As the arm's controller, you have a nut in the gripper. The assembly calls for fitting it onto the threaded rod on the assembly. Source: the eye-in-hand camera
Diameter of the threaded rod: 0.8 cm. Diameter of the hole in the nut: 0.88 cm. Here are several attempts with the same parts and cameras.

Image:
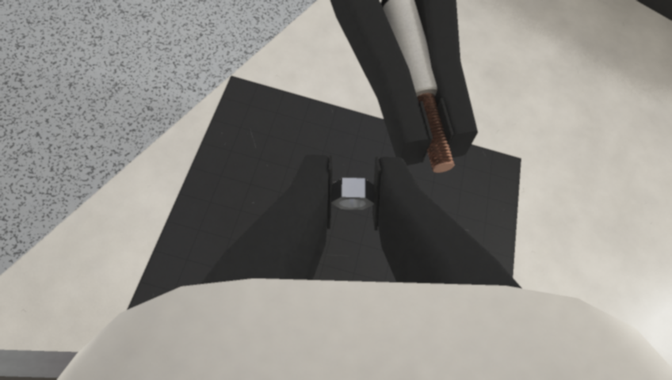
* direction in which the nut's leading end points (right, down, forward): [0.03, -0.94, 0.34]
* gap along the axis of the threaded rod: 1.6 mm

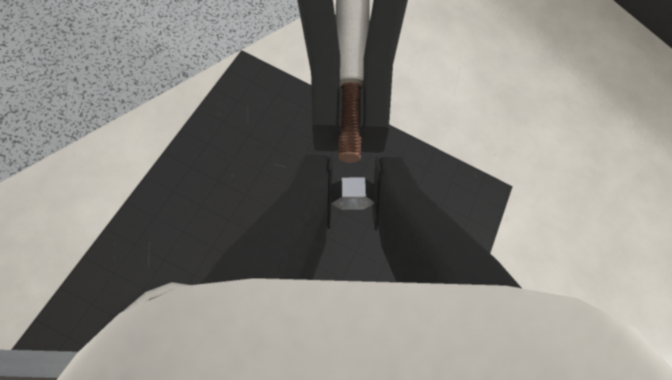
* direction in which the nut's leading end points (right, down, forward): [-0.02, -0.93, 0.36]
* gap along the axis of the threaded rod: 9.8 mm

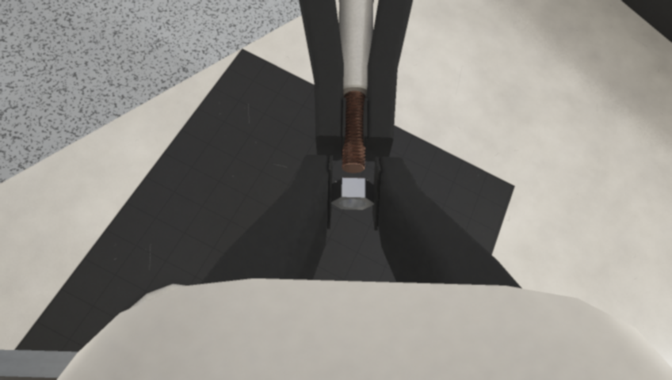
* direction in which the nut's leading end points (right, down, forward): [0.03, -0.94, 0.34]
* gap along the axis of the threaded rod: 5.6 mm
